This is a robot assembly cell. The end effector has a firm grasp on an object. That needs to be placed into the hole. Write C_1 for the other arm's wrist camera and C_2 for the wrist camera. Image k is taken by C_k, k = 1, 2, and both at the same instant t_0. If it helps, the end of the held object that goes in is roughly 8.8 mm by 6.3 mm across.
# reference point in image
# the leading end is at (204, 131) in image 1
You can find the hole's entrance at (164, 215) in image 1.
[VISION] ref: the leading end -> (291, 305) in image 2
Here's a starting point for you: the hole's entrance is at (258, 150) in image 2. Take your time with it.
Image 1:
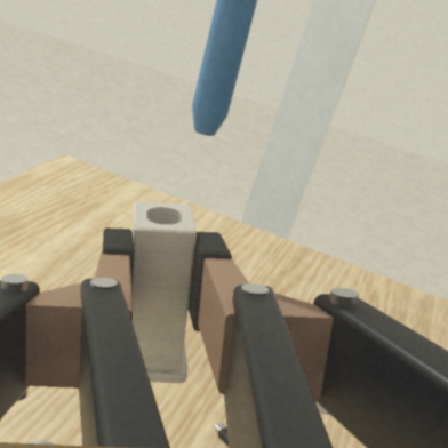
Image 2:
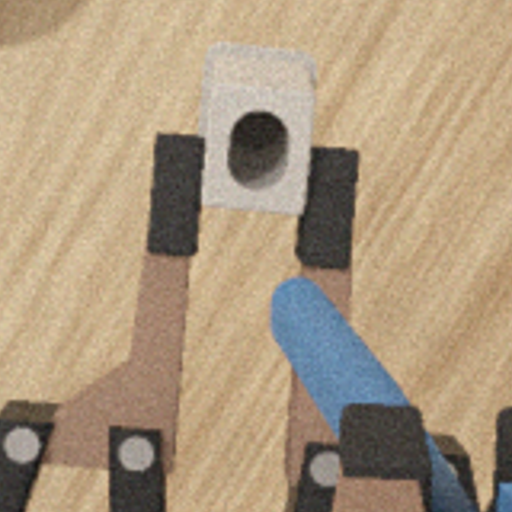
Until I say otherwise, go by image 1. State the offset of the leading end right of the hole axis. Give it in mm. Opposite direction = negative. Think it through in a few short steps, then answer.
Leading end at (204, 131), hole at (164, 215)
Gap along the axis ≈ 23.3 mm
Pushed straight in, it lands at (192, 244)
Its miss has a component of 30.8 px right
Scale that way ≈ 4.72 px/mm
Offset = 30.8 / 4.72 = 6.5 mm
=> 6.5
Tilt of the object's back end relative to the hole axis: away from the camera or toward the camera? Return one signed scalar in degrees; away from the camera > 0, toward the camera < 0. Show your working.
Leading end at (204, 131)
20 mm back along its center line: (231, 20)
If it were straight, that would be at (216, 18)
The difference has a component of 0.3 px away from the camera
At about 0.75 px/mm, that's 0.3 / 0.75 = 0.4 mm
Its back end leans asin(0.4 / 20) = 1° that way, so its leading end points toward the camera
=> 1
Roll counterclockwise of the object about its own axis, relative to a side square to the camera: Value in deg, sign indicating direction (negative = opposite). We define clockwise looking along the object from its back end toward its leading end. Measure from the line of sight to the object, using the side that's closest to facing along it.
14
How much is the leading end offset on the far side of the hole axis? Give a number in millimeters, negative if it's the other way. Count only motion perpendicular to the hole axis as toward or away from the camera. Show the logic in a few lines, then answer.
Leading end at (204, 131), hole at (164, 215)
Gap along the axis ≈ 23.3 mm
Pushed straight in, it lands at (192, 244)
Its miss has a component of 25.9 px toward the camera
Scale that way ≈ 1.87 px/mm
Offset = 25.9 / 1.87 = 13.9 mm
=> -13.9
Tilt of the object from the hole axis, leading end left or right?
Left
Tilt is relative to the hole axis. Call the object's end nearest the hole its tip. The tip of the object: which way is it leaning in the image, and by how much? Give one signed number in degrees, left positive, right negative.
8°
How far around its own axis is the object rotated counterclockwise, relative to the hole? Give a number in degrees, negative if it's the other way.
5
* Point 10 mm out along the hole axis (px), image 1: (167, 172)
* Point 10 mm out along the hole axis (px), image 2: (259, 162)
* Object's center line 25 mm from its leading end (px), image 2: (330, 359)
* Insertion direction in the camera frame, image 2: [-0.02, -0.32, 0.95]
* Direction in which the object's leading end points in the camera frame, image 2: [-0.16, -0.32, 0.93]
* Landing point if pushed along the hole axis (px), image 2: (286, 265)
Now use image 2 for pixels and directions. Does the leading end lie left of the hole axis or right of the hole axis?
Right
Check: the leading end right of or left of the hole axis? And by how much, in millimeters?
3.7 mm right
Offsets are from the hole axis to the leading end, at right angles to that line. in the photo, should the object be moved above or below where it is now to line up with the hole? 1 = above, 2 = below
1
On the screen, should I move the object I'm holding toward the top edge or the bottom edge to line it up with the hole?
top
